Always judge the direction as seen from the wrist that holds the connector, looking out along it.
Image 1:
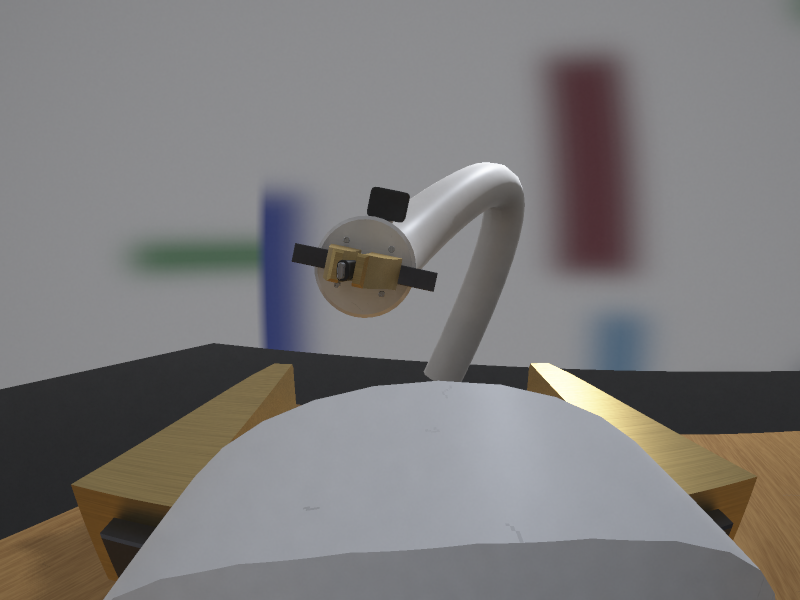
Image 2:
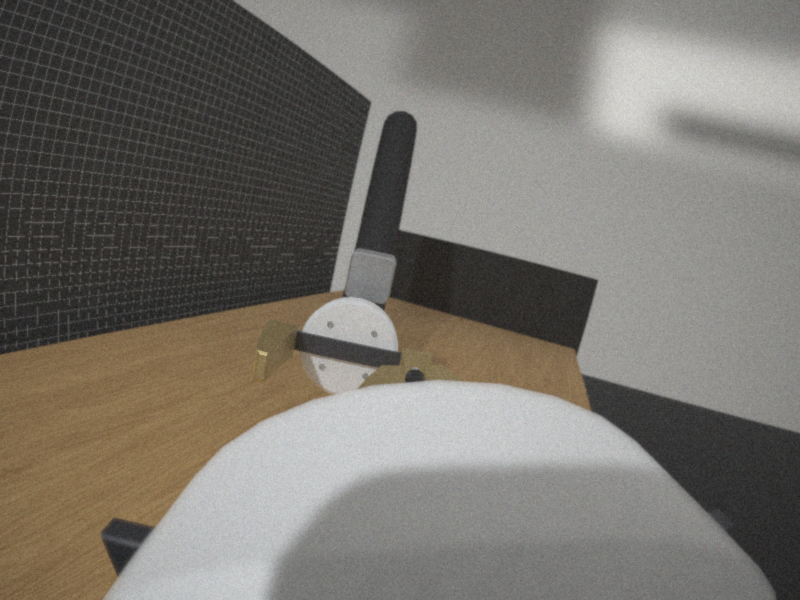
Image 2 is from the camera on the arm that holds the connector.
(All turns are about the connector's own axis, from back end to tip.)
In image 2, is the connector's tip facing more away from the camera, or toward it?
Away

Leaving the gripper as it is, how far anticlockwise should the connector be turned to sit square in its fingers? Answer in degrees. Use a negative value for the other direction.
8

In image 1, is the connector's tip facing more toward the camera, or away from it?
Toward
